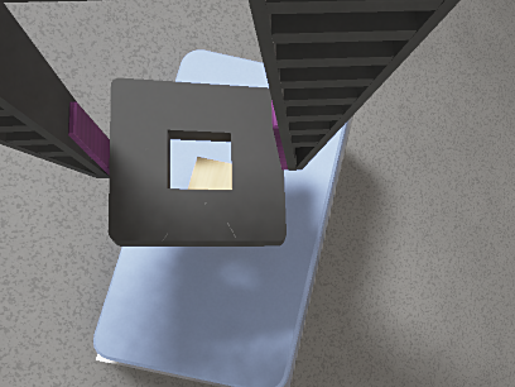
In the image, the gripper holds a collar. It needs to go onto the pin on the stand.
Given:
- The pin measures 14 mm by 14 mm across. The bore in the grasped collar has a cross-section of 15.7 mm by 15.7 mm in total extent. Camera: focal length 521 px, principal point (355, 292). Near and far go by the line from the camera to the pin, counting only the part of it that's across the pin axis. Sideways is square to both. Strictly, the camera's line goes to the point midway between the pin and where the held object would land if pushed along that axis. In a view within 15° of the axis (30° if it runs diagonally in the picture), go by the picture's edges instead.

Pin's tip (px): (215, 184)
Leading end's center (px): (201, 168)
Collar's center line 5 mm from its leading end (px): (199, 160)
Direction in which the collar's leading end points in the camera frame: [-0.22, 0.17, 0.96]
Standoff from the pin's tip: 0.004 m
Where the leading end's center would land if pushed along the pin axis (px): (205, 175)
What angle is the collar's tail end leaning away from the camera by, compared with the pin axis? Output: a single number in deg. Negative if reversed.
-6
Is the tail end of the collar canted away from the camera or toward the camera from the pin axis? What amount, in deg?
Toward, 6 degrees
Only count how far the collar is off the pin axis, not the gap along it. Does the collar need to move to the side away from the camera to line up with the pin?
No
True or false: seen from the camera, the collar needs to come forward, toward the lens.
True
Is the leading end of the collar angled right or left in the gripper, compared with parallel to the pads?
Left
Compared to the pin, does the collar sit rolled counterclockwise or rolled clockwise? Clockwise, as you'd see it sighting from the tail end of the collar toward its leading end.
Counterclockwise
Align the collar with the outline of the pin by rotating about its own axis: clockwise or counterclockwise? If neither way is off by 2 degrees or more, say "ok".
Clockwise
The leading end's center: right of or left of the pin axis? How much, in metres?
Left, 0.001 m
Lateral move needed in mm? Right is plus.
1 mm
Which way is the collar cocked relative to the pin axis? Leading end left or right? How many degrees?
Left, 8 degrees
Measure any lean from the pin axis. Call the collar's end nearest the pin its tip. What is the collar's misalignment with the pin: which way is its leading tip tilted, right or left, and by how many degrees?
Left, 8 degrees
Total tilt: 10 degrees
